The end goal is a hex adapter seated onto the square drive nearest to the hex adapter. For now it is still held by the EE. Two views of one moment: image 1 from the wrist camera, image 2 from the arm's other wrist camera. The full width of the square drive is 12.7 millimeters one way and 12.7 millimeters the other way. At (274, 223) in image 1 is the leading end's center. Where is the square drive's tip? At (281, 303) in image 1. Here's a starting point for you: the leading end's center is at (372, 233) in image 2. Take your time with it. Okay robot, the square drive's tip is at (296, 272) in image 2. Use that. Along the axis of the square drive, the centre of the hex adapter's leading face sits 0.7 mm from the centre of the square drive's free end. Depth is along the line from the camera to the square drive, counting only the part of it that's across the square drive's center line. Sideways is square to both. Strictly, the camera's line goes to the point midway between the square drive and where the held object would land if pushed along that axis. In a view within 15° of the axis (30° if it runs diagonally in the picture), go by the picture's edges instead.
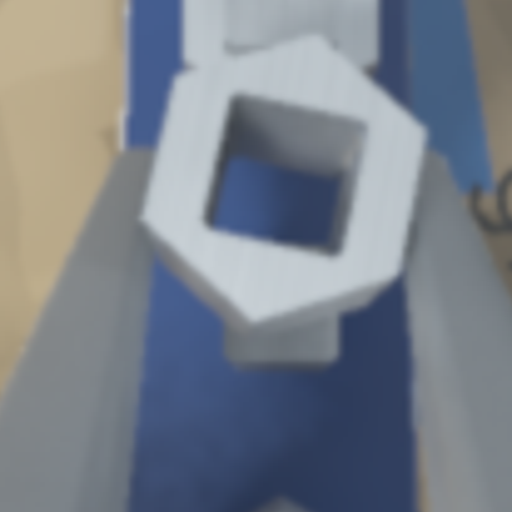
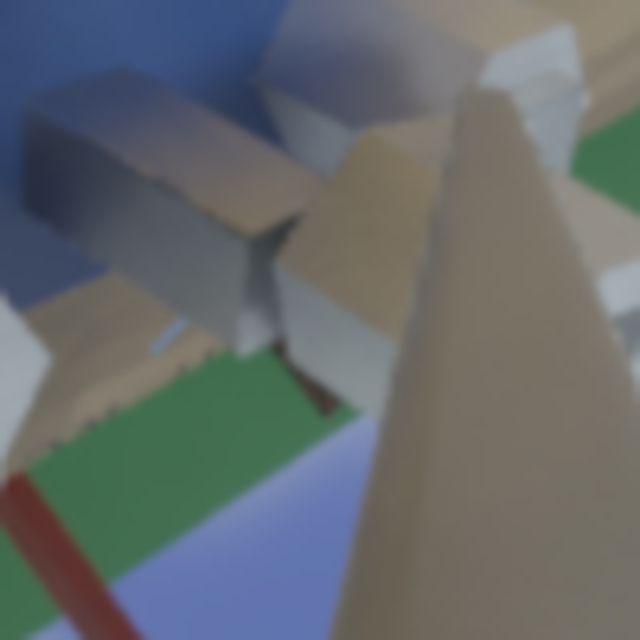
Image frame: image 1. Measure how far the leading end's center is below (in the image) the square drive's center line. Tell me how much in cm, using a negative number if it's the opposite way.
-0.9
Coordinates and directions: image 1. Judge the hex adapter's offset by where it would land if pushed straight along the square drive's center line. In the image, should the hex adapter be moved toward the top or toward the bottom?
Bottom
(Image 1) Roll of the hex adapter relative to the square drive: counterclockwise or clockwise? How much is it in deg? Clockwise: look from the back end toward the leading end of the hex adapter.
clockwise, 12°
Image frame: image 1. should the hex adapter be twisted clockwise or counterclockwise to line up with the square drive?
counterclockwise
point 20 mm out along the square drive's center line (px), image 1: (281, 282)
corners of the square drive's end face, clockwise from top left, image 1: (225, 247), (337, 247), (338, 360), (224, 360)
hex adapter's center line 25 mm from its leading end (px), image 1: (285, 176)
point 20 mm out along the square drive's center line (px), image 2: (471, 379)
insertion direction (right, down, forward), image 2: [-0.80, -0.40, 0.45]
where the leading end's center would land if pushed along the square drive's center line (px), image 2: (366, 230)
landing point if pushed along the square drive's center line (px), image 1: (274, 224)
